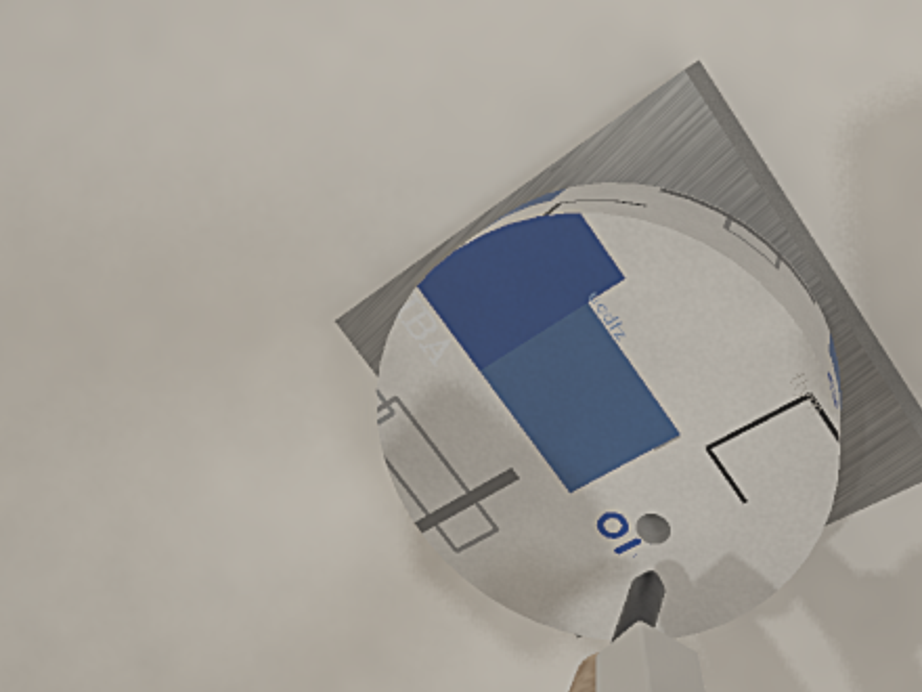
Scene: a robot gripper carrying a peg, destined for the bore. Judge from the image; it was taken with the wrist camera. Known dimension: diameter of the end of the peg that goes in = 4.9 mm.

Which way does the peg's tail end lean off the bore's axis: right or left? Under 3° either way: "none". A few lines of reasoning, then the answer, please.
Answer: Leading end at (651, 577)
10 mm back along its center line: (637, 620)
If it were straight, that would be at (637, 620)
The difference has a component of 0.0 px left
At about 7.59 px/mm, that's 0.0 / 7.59 = 0.0 mm
Its tail end leans asin(0.0 / 10) = 0° that way
So: none
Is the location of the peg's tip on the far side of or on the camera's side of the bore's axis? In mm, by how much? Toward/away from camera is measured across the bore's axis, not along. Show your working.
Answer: Leading end at (651, 577), bore at (653, 529)
Gap along the axis ≈ 6.1 mm
Pushed straight in, it lands at (659, 553)
Its miss has a component of 21.1 px away from the camera
Scale that way ≈ 5.69 px/mm
Offset = 21.1 / 5.69 = 3.7 mm
So: far side, 3.7 mm
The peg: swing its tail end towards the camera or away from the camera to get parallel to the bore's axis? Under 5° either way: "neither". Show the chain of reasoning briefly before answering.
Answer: If it were straight, the peg would be seen about 36° from end-on
It's seen about 36° from end-on
Its tail end leans 36 - 36 = 0°
So: neither
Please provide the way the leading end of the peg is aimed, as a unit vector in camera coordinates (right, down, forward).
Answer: [0.24, -0.38, 0.89]
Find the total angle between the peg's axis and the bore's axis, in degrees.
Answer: 0°
